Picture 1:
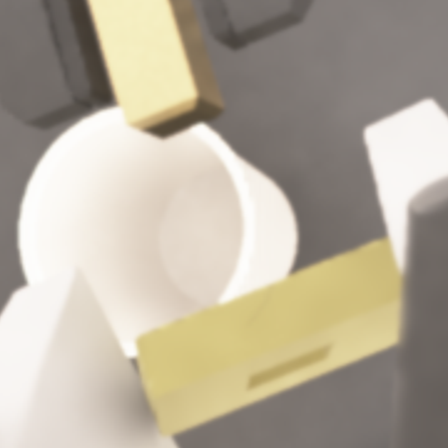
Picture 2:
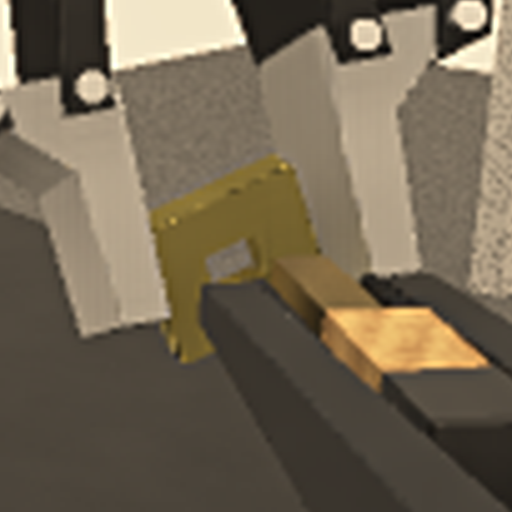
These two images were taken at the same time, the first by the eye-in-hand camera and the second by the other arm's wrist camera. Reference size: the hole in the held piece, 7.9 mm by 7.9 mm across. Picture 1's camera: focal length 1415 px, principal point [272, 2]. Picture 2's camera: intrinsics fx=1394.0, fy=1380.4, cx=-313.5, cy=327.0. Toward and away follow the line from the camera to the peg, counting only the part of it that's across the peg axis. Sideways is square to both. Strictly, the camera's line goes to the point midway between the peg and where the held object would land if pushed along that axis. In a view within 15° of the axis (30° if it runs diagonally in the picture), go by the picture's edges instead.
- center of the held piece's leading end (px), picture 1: [267, 312]
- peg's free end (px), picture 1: [178, 124]
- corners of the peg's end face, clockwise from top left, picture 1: [138, 130], [194, 107], [217, 118], [163, 140]
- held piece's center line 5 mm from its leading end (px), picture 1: [289, 365]
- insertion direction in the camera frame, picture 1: [-0.30, -0.89, 0.34]
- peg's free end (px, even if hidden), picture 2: [294, 278]
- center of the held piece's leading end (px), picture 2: [236, 268]
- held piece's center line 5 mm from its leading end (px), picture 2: [222, 255]
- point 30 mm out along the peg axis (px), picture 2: [219, 200]
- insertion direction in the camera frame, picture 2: [0.00, 0.44, -0.90]
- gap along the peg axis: 17.5 mm
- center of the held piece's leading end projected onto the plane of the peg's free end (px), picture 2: [281, 318]
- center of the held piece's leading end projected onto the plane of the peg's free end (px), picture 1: [212, 131]
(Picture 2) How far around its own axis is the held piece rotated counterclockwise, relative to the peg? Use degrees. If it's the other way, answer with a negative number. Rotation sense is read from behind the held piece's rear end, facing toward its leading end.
-24
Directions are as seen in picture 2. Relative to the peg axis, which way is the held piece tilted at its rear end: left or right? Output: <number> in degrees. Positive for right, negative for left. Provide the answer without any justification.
-4
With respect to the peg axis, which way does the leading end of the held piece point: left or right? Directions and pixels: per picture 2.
right
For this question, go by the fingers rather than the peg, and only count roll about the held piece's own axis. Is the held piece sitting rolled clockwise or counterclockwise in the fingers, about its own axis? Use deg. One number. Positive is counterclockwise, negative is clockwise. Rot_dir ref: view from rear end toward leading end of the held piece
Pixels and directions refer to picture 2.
-17
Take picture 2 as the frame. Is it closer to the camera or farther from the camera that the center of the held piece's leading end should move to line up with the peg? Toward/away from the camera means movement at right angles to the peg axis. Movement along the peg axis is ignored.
closer
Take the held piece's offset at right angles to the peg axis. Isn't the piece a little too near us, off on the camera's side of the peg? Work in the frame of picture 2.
No
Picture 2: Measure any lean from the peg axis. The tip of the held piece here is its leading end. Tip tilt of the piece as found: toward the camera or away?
As found, the tip is tilted 4° away from the camera.
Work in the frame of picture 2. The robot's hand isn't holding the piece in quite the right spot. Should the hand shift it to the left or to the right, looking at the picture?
It should shift it to the right.
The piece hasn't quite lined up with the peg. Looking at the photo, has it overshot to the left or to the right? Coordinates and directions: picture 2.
It has overshot to the left.
